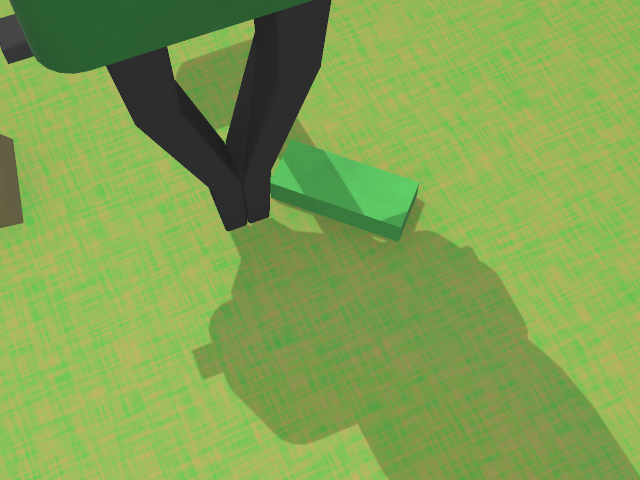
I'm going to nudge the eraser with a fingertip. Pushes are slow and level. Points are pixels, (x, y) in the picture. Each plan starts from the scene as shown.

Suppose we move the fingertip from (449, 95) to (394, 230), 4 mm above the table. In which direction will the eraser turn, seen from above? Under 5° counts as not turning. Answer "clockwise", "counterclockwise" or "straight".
clockwise

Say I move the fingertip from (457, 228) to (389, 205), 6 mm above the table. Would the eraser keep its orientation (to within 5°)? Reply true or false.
true

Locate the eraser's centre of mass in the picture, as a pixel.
(344, 190)

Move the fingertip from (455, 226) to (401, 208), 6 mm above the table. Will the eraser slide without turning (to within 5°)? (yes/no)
yes

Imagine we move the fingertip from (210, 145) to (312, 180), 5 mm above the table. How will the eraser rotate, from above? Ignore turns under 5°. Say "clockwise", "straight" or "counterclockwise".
straight

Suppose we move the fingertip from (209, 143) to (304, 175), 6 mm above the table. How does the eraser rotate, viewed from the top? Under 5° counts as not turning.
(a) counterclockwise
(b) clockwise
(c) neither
c
